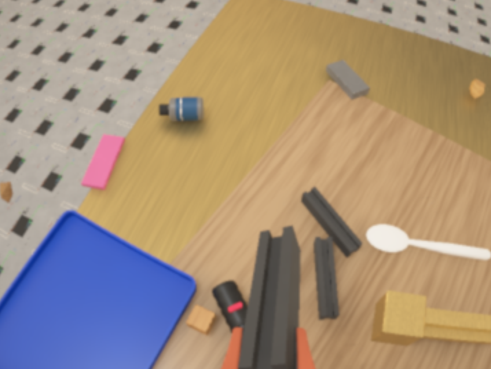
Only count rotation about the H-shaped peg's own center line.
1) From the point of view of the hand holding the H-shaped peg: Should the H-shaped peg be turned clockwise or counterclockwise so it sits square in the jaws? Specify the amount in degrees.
15.5° clockwise
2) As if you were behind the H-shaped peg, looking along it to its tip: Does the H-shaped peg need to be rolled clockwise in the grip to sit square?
Yes
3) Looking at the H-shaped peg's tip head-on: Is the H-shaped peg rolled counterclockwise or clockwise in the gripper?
Clockwise
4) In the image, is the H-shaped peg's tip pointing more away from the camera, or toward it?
Away
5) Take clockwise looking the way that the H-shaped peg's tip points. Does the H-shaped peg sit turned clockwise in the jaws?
No
